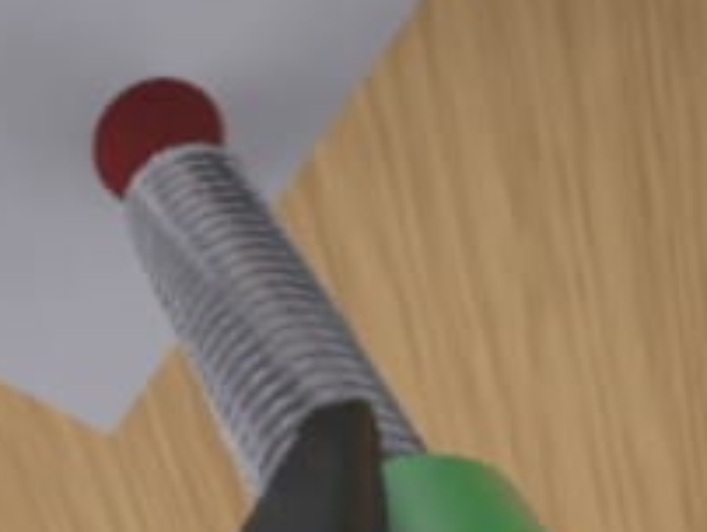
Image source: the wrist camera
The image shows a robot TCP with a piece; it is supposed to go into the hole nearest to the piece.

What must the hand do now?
Swing the piece's back end 2.3 degrees to the right and 7.1 degrees toward the top of the picture, pivoting on its tip. Move the piece 4.2 mm toward the top of the picture. Then guide it straight in.
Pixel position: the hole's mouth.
(160, 145)
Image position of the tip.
(188, 202)
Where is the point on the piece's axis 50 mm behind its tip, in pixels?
(296, 396)
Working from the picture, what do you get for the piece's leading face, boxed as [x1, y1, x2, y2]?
[127, 145, 249, 257]
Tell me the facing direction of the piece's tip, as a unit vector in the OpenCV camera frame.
[-0.32, -0.56, 0.77]
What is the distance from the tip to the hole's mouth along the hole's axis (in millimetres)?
13.6 mm
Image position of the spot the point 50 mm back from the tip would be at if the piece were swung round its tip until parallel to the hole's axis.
(313, 349)
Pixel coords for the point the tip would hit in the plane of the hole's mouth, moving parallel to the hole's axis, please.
(162, 171)
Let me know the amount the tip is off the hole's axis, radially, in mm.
4.2 mm
